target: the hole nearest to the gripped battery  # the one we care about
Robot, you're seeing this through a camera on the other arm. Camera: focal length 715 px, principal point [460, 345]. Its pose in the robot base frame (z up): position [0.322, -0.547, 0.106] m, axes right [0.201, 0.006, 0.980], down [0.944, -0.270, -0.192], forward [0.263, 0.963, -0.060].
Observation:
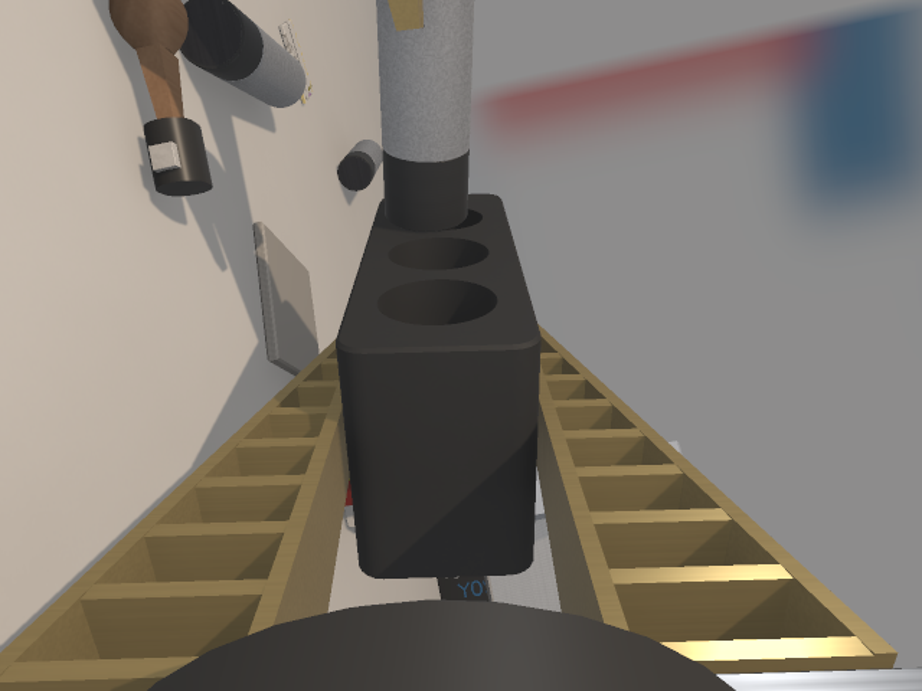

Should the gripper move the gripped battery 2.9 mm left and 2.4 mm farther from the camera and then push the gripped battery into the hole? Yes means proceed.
No. That move goes the wrong way. Tilt the gripped battery's rear end 10.3° farther from the camera, pivoting on its tip. Shift the gripped battery 2.9 mm right and 2.4 mm farther from the camera. Then slide it straight in.
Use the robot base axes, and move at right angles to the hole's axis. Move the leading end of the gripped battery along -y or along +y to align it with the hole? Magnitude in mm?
+y, 2.5 mm
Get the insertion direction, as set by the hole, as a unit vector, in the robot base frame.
[0.97, 0.18, -0.18]
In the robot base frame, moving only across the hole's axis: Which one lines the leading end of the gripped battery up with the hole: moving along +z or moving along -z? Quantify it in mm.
+z, 2.8 mm
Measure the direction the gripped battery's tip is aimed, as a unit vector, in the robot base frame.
[0.91, 0.35, -0.21]
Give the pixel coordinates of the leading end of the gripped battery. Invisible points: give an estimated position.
[426, 214]
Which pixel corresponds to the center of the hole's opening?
[439, 217]
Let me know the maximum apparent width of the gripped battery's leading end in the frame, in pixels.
82 px
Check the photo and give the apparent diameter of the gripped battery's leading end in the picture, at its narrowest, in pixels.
36 px
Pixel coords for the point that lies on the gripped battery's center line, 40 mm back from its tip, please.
[425, 20]
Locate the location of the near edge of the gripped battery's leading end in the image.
[426, 233]
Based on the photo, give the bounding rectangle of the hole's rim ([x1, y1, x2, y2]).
[395, 206, 482, 230]
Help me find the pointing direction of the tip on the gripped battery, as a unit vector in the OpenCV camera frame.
[-0.02, 0.81, 0.59]
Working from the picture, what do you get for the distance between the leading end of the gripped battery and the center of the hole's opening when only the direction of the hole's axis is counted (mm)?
1.6 mm
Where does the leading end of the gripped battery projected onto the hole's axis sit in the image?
[438, 210]
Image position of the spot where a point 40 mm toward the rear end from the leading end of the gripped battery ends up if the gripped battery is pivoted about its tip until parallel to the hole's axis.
[418, 16]
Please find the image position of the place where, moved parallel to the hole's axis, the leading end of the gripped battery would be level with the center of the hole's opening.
[426, 221]
